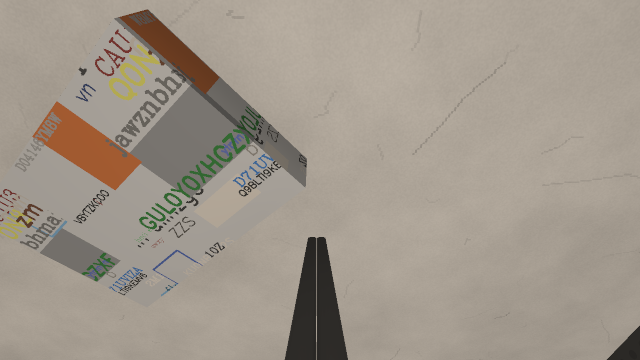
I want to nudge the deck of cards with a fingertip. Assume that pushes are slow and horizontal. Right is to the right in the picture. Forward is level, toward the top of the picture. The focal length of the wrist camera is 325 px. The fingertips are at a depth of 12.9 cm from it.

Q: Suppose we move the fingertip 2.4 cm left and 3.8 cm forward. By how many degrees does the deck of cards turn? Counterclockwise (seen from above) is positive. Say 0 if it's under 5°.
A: 20
